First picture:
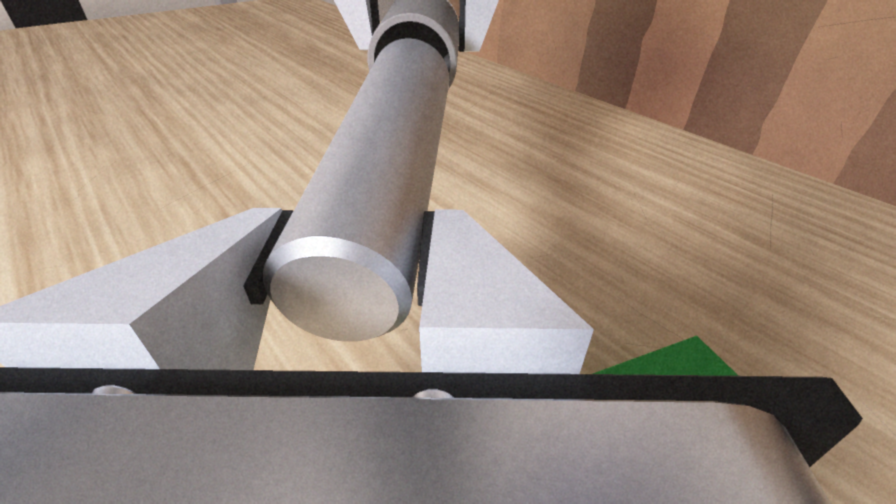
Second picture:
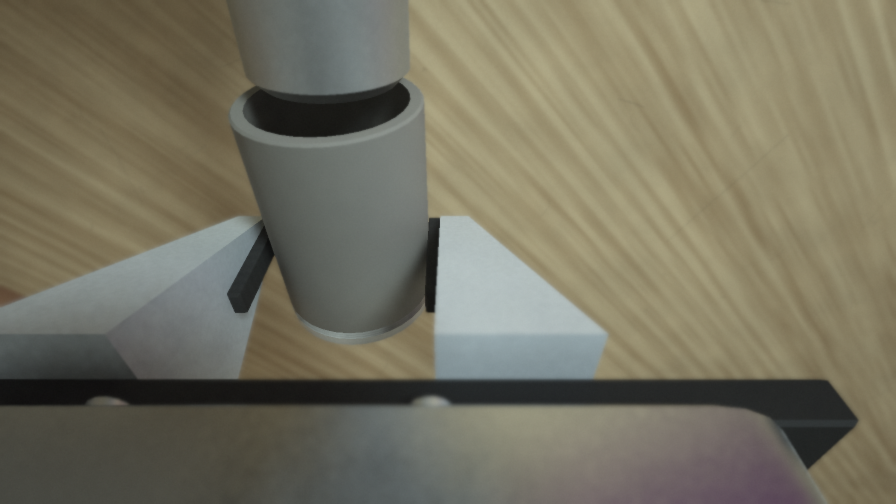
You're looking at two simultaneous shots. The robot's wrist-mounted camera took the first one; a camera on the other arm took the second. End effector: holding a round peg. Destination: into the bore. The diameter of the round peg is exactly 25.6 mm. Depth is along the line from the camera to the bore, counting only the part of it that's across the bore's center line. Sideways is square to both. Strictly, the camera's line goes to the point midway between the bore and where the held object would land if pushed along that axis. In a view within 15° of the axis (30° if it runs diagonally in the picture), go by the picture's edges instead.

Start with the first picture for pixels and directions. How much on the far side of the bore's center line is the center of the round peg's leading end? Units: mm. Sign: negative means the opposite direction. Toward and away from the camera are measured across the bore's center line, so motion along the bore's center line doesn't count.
4

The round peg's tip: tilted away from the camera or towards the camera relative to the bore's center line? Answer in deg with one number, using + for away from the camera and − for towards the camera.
-2.4

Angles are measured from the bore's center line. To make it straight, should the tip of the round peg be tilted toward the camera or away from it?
The tip should be tilted 2.4° away from the camera.

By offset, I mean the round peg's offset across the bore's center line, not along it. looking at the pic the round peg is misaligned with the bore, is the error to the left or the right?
to the right

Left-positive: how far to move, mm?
1 mm

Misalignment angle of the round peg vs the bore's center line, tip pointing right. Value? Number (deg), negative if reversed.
0.6

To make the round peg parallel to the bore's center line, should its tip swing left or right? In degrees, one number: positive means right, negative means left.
-0.6
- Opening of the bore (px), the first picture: (412, 63)
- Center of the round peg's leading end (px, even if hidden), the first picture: (412, 76)
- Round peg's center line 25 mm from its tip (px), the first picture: (401, 108)
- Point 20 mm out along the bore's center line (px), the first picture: (405, 84)
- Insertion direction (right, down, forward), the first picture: [0.04, -0.64, 0.77]
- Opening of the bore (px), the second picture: (328, 99)
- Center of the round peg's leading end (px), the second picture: (331, 79)
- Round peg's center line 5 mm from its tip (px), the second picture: (327, 46)
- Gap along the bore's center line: 2 mm
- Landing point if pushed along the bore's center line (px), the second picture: (333, 90)
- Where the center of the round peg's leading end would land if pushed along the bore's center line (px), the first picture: (412, 75)

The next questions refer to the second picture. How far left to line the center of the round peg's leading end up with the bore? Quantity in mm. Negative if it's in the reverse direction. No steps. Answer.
1

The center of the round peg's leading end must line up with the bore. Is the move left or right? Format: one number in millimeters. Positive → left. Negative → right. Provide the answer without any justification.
1
